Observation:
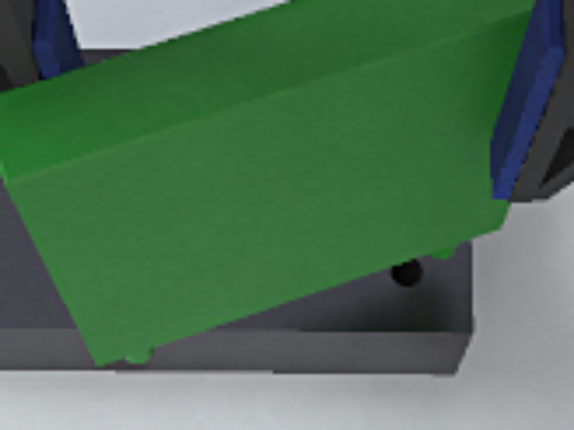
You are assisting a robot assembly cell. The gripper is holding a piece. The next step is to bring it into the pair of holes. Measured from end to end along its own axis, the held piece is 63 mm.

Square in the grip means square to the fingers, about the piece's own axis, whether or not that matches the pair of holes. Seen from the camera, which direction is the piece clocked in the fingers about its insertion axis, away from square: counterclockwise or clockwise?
counterclockwise
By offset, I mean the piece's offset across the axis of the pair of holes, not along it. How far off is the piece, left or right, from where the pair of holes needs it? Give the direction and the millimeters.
5.1 mm right
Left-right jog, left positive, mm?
5.1 mm
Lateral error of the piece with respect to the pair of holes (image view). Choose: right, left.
Right
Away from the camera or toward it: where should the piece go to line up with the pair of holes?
Away from it
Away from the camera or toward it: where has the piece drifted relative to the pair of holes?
Toward it
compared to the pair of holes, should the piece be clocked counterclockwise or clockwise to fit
clockwise
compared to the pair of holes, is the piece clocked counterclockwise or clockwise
counterclockwise
